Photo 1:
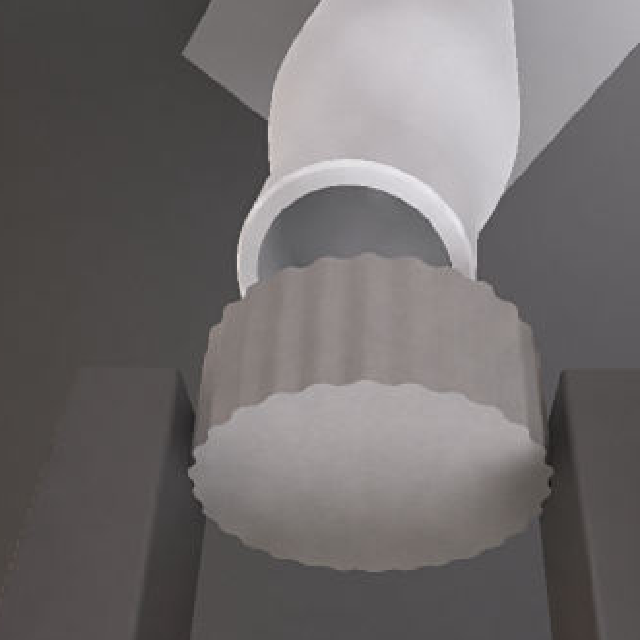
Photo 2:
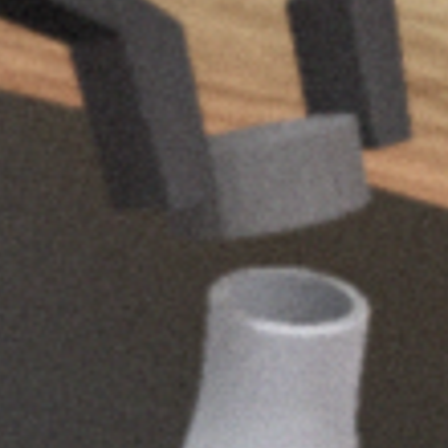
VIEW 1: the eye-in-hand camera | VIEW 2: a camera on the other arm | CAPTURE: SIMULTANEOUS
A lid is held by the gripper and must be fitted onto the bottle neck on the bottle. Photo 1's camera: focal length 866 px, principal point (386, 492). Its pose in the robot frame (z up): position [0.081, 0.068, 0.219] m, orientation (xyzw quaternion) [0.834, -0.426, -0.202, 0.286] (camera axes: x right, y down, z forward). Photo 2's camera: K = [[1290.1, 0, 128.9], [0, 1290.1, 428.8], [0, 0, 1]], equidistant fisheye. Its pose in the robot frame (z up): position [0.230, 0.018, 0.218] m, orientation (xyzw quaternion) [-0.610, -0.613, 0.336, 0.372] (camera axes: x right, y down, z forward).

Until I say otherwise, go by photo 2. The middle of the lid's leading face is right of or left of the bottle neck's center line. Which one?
left
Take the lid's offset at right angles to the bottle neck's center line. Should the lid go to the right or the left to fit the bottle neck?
It should go to the right.
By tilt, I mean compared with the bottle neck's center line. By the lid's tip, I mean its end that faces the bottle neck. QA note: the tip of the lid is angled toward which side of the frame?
Right
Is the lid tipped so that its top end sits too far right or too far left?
left
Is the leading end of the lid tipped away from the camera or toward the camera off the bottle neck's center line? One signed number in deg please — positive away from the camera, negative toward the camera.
-10
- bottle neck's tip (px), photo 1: (354, 282)
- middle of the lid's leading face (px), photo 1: (372, 378)
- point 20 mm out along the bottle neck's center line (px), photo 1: (327, 385)
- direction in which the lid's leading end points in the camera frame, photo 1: [0.00, -0.86, 0.52]
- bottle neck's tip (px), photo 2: (289, 297)
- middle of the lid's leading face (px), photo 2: (270, 214)
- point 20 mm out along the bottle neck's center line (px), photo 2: (301, 182)
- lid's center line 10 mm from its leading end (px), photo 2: (258, 153)
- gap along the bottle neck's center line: 14 mm
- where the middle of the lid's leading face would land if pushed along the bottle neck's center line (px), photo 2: (262, 295)
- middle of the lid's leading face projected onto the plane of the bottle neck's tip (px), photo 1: (386, 307)
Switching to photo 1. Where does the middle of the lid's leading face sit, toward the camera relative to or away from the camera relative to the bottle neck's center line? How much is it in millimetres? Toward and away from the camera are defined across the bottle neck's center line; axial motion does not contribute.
2 mm away
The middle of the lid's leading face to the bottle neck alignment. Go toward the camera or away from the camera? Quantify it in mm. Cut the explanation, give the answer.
2 mm toward
